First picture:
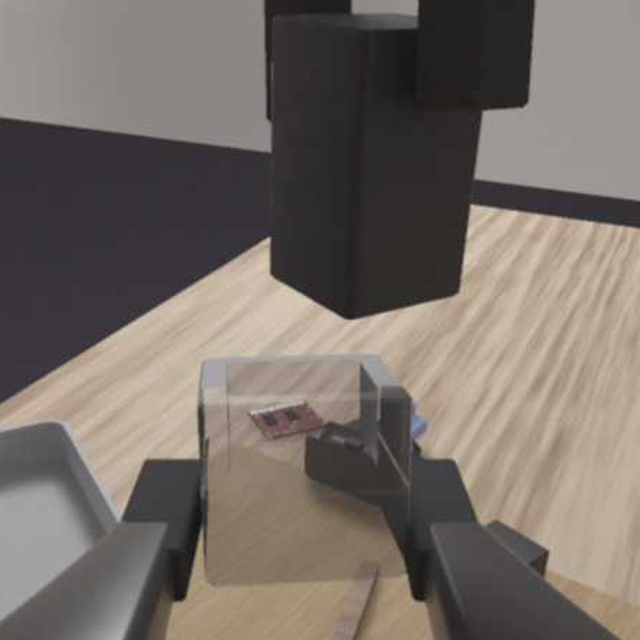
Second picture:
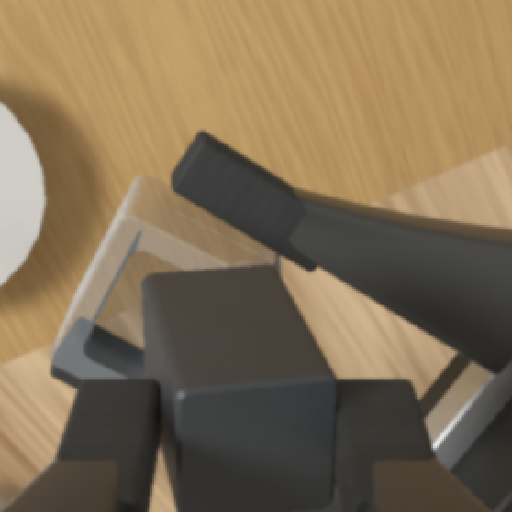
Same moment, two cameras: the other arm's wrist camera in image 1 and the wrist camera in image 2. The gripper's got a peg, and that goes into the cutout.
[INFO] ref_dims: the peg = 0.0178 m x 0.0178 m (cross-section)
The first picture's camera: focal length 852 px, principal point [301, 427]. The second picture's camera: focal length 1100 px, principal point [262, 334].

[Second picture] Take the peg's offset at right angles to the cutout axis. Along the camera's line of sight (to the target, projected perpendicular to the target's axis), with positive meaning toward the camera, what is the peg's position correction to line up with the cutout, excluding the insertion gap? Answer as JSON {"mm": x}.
{"mm": -6}
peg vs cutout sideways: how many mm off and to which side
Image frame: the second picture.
6 mm, right
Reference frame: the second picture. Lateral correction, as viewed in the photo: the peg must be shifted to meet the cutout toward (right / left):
Left
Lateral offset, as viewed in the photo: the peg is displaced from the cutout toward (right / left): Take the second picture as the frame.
Right
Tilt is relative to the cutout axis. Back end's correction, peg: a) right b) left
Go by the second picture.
b
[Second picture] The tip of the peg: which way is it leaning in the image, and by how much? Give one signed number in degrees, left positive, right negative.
12°
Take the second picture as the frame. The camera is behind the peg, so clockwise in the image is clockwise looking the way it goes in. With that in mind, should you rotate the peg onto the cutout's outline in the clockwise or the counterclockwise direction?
Rotate it in the clockwise direction.
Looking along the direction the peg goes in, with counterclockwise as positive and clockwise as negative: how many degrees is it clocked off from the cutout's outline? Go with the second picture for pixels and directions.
28°
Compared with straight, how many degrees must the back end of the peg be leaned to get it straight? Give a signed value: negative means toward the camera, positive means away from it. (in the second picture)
-3°
